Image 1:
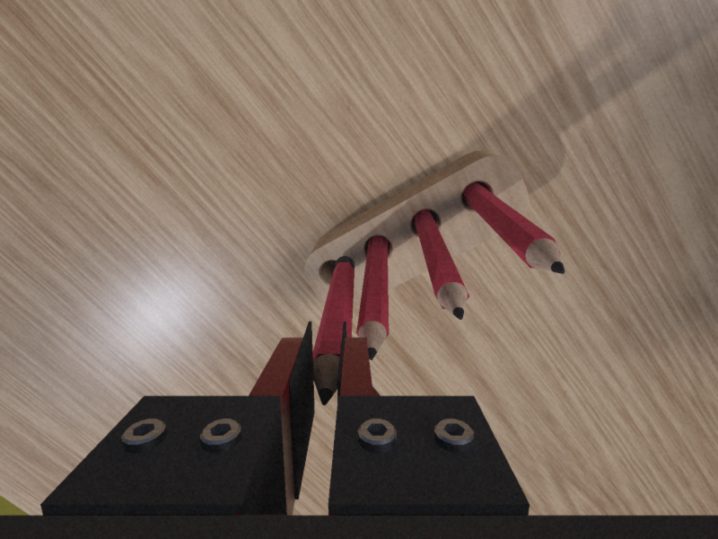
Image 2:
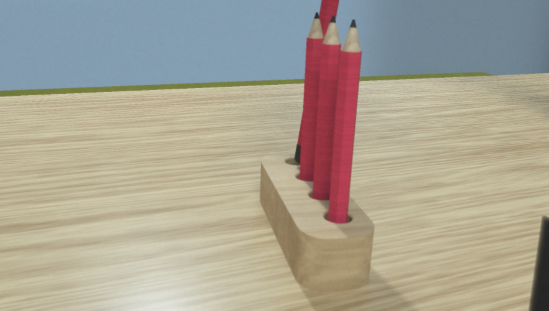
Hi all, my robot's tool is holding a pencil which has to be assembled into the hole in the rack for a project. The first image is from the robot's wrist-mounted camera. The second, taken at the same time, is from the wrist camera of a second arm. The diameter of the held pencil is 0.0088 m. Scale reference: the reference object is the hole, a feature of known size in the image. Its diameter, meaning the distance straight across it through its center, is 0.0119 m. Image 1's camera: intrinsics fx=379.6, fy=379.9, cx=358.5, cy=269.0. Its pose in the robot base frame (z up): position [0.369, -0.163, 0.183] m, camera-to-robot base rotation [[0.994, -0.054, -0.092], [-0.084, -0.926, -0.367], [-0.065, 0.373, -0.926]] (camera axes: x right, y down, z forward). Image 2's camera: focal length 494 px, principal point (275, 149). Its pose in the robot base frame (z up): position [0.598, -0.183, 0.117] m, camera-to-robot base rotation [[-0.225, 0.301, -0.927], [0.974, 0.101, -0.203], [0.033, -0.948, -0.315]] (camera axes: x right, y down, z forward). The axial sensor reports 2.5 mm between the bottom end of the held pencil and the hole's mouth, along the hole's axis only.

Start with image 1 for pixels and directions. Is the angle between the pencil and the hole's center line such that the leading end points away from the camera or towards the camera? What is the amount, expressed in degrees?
8.2° away

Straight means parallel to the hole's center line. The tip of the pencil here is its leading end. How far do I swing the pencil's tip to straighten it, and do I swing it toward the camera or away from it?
8.2°, toward the camera

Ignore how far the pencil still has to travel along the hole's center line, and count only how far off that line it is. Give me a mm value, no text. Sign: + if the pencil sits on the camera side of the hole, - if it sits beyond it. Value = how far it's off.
6.3

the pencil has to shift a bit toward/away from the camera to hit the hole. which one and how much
away, 6.3 mm

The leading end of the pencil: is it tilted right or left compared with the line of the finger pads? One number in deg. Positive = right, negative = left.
0.0

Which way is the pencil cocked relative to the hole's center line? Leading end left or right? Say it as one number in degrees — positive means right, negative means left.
-1.4

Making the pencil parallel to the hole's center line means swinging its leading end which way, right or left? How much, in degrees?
1.4° right

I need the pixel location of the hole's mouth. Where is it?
(332, 272)

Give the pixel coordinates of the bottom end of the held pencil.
(344, 265)

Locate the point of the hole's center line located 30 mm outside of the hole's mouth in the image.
(322, 302)

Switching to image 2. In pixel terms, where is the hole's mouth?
(296, 161)

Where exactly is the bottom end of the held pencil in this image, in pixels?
(301, 161)

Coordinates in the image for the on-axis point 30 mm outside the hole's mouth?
(298, 108)

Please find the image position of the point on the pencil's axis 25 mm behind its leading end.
(309, 118)

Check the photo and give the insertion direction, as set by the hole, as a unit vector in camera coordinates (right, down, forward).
[-0.03, 0.95, 0.32]

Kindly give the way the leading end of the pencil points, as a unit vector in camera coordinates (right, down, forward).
[-0.14, 0.90, 0.41]

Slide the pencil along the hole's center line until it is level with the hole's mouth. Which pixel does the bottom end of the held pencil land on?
(301, 165)

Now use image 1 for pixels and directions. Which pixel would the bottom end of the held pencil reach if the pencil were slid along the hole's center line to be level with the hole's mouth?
(345, 263)

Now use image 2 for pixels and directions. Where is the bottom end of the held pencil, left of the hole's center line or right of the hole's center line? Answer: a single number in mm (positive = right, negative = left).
3.3
